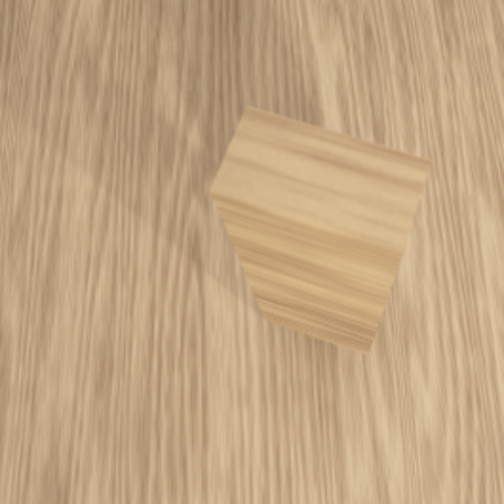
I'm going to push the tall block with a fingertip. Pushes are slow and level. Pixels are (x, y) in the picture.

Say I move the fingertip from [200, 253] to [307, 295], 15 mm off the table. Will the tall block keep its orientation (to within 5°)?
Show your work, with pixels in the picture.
In the picture, it goes mostly right.
The center of mass is at [323, 264]. Projected to the push's height, it's at [324, 301].
The push's line passes through the center of mass.
Pushing right, through the center of mass, slides it with almost no turn.
Answer: Yes
